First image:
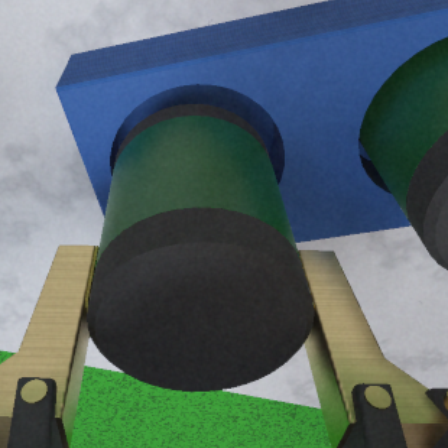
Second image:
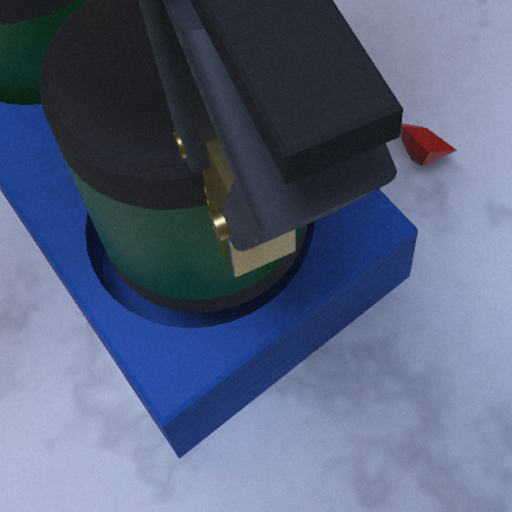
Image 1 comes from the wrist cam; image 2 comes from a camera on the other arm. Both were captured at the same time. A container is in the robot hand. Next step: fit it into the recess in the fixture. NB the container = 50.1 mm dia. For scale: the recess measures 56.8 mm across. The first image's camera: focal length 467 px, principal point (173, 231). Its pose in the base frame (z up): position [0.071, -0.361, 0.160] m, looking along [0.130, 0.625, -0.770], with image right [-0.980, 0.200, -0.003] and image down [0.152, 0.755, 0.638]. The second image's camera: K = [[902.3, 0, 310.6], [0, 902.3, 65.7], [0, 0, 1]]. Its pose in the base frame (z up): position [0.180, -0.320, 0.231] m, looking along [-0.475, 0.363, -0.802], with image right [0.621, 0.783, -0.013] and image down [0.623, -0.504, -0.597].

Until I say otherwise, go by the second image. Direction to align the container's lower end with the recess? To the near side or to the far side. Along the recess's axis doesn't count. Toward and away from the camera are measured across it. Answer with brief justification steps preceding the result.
The second image: leading end at (207, 217), recess at (200, 216)
The first image: leading end at (191, 173), recess at (197, 168)
Let g be the gap along the axis, d the offset away from the second image's camera, and s the offset to the right in the second image
s ≈ 1.4 mm
In the second image it looks -0.7 mm out along the axis: 0.47 g + 0.88 d - 0.01 s = -0.7
In the first image it looks -1.8 mm across the axis (right is positive): 0.96 d - 0.28 s = -1.8
Solving: g = 1.3 mm, d = -1.5 mm
=> Far side

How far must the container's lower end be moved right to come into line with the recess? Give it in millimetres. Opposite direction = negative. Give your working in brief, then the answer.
Leading end at (207, 217), recess at (200, 216)
Gap along the axis ≈ 1.3 mm
Pushed straight in, it lands at (207, 220)
Its miss has a component of 5.8 px right
Scale that way ≈ 4.08 px/mm
Offset = 5.8 / 4.08 = 1.4 mm
=> -1.4
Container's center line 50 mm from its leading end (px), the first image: (197, 285)
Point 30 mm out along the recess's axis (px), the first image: (200, 226)
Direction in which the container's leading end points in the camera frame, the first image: [0.00, -0.64, 0.77]
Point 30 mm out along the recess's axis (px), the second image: (185, 153)
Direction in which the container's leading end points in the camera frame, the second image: [0.01, 0.60, 0.80]
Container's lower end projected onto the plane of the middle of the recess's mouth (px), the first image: (191, 171)
